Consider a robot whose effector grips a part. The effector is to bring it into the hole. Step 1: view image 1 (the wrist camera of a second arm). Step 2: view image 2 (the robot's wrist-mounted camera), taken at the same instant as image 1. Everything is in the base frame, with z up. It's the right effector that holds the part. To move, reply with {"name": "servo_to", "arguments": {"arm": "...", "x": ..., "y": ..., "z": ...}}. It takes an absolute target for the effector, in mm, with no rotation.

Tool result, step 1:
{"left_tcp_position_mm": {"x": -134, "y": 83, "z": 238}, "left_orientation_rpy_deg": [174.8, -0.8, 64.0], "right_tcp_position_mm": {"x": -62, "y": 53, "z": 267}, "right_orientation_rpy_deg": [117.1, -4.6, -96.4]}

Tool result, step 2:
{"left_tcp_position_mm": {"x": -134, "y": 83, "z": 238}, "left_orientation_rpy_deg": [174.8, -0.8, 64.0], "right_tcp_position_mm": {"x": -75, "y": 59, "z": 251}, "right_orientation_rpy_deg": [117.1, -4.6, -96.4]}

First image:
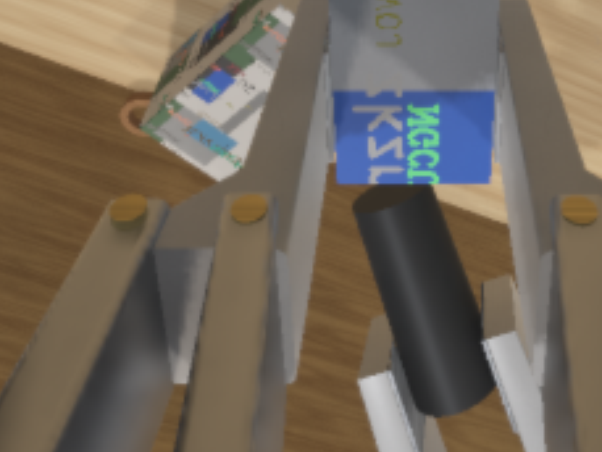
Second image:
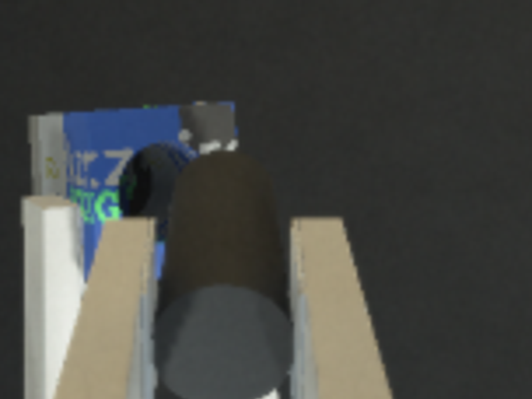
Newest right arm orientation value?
[117.1, -4.6, -96.4]
